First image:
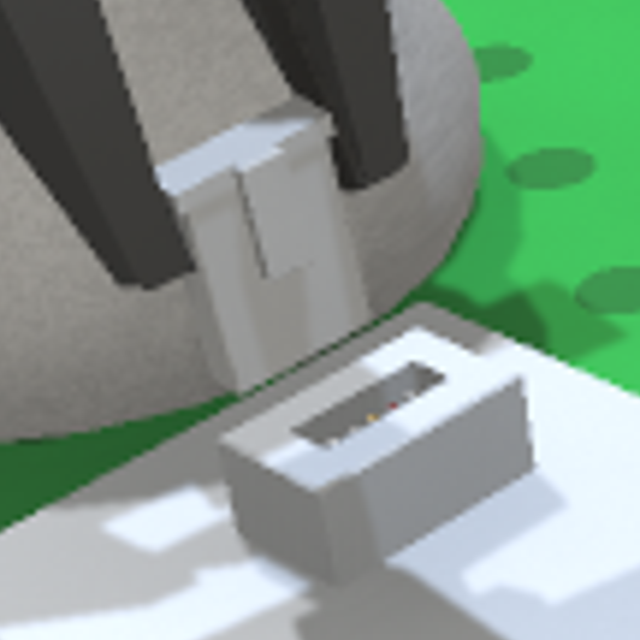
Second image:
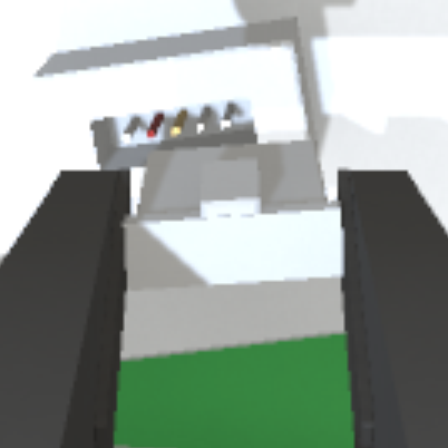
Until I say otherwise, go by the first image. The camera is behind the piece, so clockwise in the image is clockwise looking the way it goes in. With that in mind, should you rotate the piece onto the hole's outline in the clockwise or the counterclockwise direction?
Rotate it in the counterclockwise direction.

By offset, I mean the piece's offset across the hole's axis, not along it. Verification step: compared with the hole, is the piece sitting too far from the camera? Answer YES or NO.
NO

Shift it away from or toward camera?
Away

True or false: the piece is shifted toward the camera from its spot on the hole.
True

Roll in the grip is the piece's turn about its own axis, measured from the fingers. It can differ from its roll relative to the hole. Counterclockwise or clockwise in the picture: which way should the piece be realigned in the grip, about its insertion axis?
clockwise

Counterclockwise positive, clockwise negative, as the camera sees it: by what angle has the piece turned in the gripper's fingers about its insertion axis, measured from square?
4°

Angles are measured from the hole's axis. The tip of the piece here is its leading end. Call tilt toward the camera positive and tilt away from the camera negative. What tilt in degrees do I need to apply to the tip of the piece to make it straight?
+3°

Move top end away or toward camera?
away

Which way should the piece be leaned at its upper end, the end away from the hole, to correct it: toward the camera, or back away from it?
Back away from it

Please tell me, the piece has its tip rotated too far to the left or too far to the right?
Too far to the right.

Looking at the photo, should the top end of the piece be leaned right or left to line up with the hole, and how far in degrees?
Right, 4°

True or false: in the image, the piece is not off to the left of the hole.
False

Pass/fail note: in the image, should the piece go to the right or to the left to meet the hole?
To the right

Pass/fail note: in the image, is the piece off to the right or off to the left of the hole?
Off to the left
